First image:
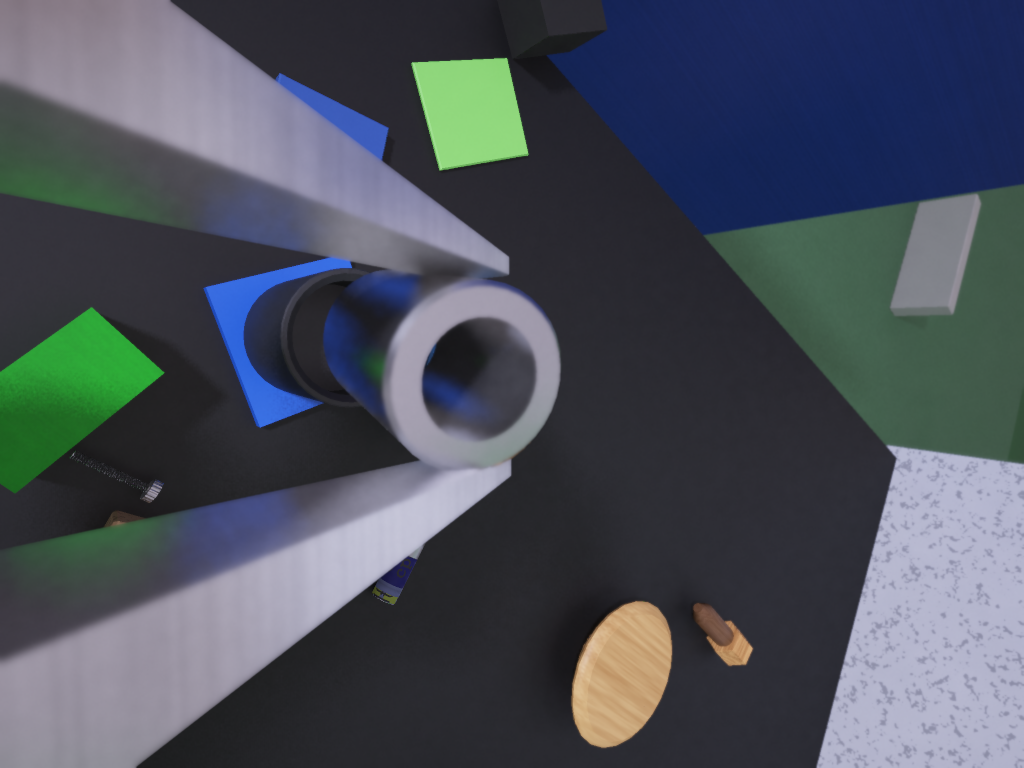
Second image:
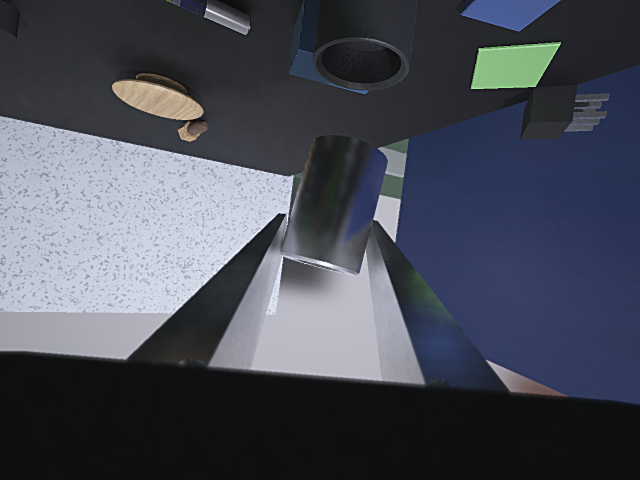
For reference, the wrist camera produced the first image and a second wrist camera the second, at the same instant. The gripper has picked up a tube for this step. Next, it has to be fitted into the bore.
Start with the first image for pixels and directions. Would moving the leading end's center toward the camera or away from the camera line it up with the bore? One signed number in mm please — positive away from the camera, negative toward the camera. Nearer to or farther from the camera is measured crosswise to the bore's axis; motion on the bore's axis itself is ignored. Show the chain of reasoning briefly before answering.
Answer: The first image: leading end at x=394, y=339, bore at x=353, y=338
The second image: leading end at x=348, y=155, bore at x=359, y=68
Let g be the gap along the axis, d the offset away from the first image's camera, and s the offset downward in the first image
s ≈ 0.1 mm
In the first image it looks 9.3 mm out along the axis: 0.36 g + 0.93 d = 9.3
In the second image it looks 31.7 mm out along the axis: 0.88 g + 0.47 d - 0.01 s = 31.7
Solving: g = 38.7 mm, d = -5.0 mm
=> 5.0

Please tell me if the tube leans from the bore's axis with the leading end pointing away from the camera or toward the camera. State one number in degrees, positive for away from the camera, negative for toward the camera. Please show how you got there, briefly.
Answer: Leading end at x=394, y=339
30 mm back along its center line: x=442, y=362
If it were straight, that would be at x=462, y=340
The difference has a component of 18.4 px toward the camera
At about 4.52 px/mm, that's 18.4 / 4.52 = 4.1 mm
Its rear end leans asin(4.1 / 30) = 8° that way, so its leading end points away from the camera
=> 8

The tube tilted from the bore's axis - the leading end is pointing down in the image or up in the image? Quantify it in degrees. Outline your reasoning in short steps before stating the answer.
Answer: Leading end at x=394, y=339
30 mm back along its center line: x=442, y=362
If it were straight, that would be at x=462, y=340
The difference has a component of 21.4 px down in the image
At about 5.25 px/mm, that's 21.4 / 5.25 = 4.1 mm
Its rear end leans asin(4.1 / 30) = 8° that way, so its leading end points up in the image
=> up, 8°
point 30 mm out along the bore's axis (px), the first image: x=398, y=339
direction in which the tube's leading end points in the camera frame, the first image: [-0.48, -0.21, 0.85]
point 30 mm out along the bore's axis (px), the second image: x=350, y=138
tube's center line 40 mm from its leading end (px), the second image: x=323, y=248
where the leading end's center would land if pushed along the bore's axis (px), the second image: x=361, y=62
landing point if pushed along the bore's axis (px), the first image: x=336, y=338

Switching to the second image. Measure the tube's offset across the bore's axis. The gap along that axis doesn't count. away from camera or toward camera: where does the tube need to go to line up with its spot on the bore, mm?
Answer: away from camera, 5.1 mm

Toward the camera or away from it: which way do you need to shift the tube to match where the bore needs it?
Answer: Away
